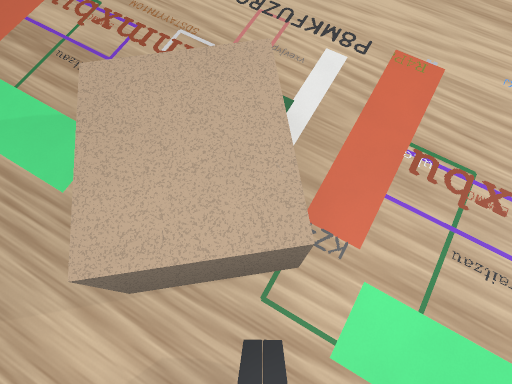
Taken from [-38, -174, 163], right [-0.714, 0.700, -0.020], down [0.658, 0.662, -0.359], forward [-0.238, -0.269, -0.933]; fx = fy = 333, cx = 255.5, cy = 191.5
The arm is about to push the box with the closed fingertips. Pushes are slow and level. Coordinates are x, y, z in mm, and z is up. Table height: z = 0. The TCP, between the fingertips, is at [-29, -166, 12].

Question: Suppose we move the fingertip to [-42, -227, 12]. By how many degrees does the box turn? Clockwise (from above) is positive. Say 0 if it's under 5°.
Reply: 13
